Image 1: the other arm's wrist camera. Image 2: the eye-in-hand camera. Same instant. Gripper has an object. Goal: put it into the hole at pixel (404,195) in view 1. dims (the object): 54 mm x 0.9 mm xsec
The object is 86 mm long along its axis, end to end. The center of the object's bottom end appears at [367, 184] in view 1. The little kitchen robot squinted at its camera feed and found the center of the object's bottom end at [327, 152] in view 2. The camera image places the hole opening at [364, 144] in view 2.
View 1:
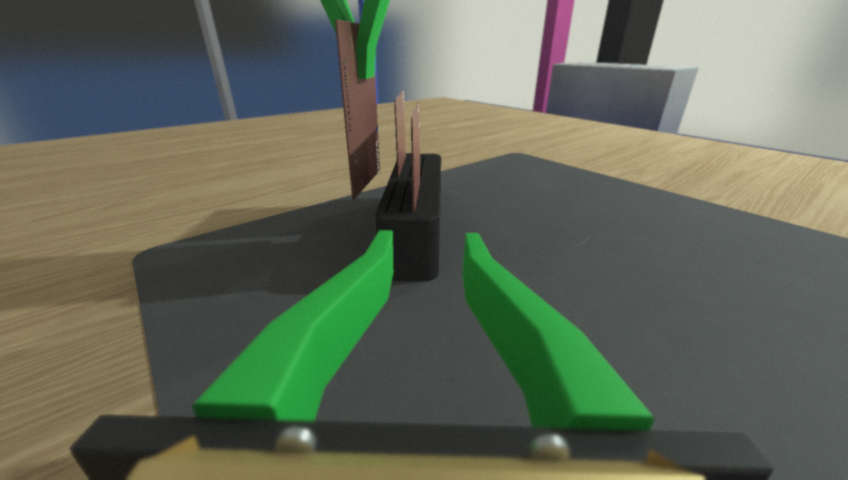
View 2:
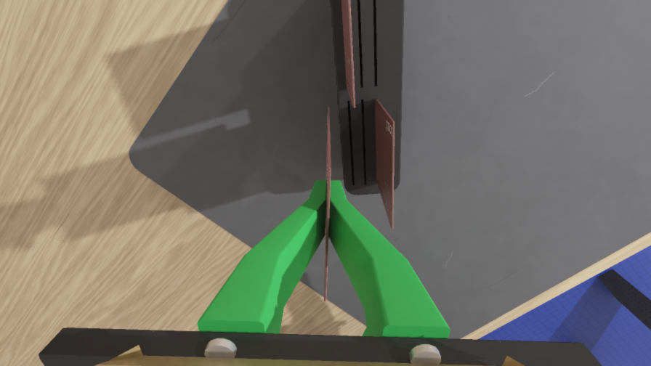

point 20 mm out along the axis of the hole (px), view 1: [403, 164]
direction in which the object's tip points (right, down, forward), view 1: [-0.01, 0.88, 0.48]
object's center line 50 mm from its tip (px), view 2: [327, 191]
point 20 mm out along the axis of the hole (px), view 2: [367, 156]
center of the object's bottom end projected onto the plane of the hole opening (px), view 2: [327, 148]
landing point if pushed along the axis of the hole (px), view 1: [368, 194]
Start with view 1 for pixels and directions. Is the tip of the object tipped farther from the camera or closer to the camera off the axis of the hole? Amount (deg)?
0 degrees
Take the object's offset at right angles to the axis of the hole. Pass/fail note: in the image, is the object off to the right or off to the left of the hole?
Off to the left
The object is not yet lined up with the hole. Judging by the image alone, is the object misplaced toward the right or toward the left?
Toward the left
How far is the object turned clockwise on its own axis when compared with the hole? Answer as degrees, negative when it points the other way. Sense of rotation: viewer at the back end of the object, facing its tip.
+7
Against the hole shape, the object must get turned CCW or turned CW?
CCW
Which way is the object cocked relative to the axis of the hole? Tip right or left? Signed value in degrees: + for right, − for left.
-1
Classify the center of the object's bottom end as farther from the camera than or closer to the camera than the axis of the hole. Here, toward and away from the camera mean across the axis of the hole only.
farther
